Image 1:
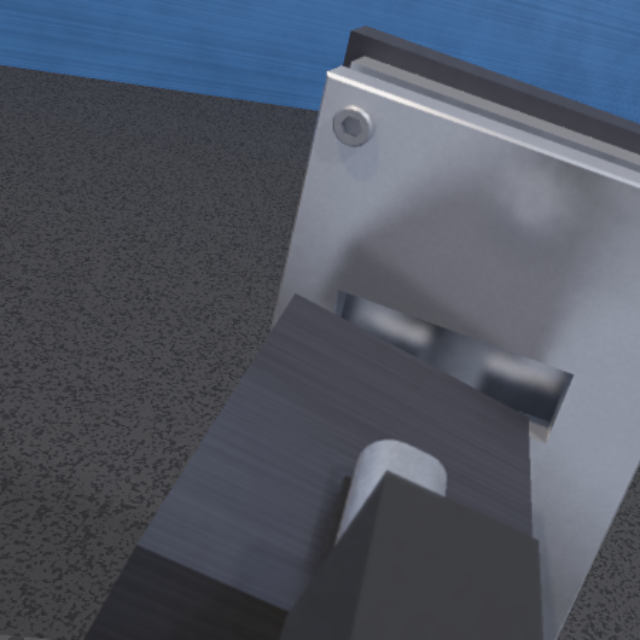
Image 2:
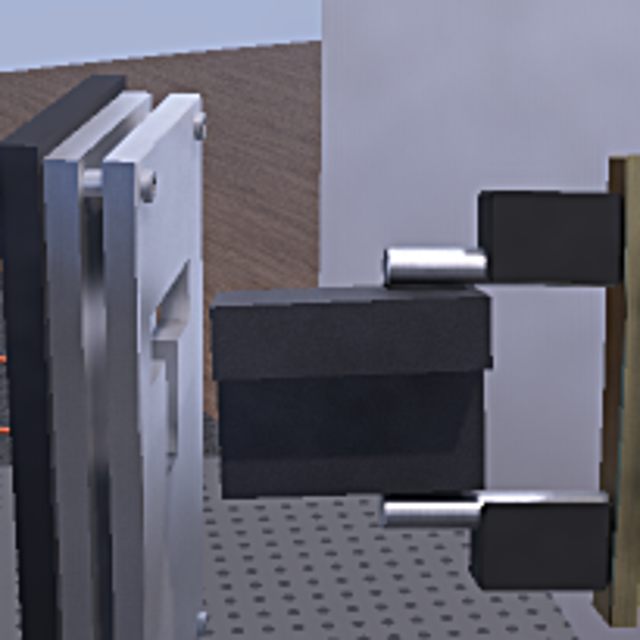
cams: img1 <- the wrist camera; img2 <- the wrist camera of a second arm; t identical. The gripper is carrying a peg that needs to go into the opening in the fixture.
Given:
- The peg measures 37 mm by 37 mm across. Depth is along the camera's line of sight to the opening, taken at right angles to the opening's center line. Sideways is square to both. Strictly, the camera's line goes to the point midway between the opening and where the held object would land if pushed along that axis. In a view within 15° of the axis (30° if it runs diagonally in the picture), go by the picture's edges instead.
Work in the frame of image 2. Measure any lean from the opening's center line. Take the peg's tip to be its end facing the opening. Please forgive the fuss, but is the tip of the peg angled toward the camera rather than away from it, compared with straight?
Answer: Yes
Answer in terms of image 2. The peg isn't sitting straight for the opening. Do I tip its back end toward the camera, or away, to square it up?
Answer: Toward
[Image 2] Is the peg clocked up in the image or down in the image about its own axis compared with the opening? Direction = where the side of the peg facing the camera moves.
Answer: Up
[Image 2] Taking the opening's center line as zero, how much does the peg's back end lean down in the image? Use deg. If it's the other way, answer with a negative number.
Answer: -5.9
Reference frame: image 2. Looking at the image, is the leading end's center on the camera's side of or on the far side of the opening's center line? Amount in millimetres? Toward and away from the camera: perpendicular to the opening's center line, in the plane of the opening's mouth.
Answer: 7.3 mm to the camera's side
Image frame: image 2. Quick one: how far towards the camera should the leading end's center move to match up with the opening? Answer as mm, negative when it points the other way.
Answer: -7.3
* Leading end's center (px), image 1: (354, 453)
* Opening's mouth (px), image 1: (423, 430)
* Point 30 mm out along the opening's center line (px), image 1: (363, 565)
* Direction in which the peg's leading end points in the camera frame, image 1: [-0.01, -0.37, 0.93]
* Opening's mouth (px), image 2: (172, 377)
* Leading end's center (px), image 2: (218, 397)
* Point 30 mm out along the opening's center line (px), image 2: (326, 387)
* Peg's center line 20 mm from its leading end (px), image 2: (324, 393)
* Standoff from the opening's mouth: 10.5 mm
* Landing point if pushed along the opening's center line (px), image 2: (163, 393)
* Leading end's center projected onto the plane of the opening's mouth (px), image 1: (375, 414)
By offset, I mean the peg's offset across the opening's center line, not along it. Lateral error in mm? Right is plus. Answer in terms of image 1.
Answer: -7.9 mm
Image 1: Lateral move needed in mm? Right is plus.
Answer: 7.9 mm
